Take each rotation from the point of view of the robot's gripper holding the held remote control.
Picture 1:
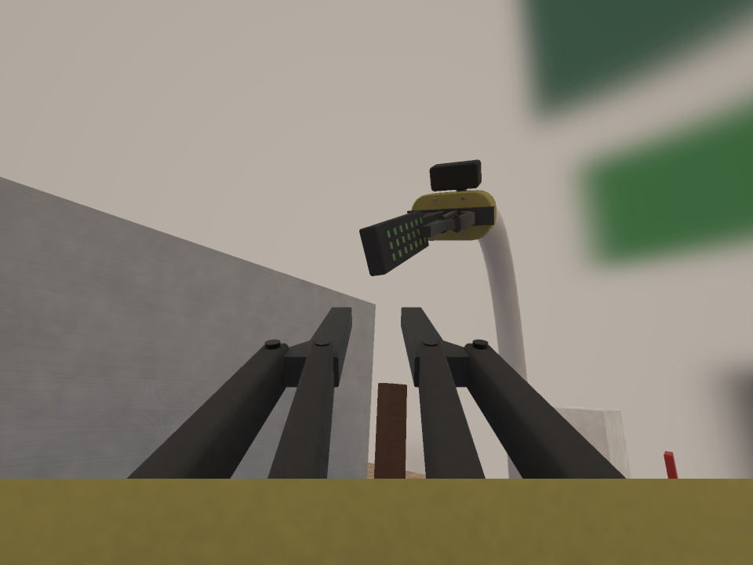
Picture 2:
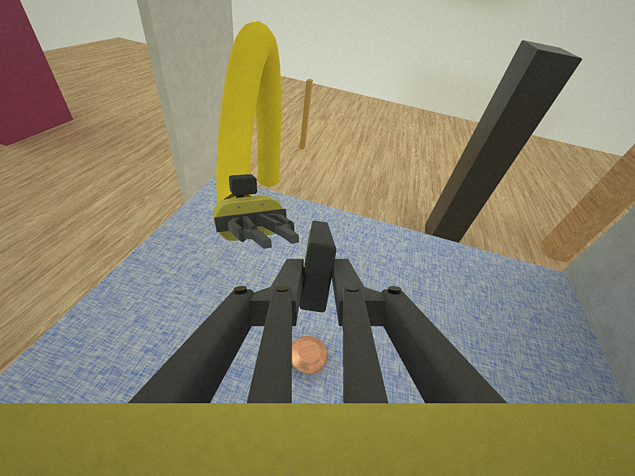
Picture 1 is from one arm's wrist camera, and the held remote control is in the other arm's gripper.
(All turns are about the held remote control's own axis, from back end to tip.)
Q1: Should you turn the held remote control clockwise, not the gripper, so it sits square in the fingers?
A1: no

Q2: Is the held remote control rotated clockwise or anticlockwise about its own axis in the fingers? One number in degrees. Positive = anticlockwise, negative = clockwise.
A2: -9
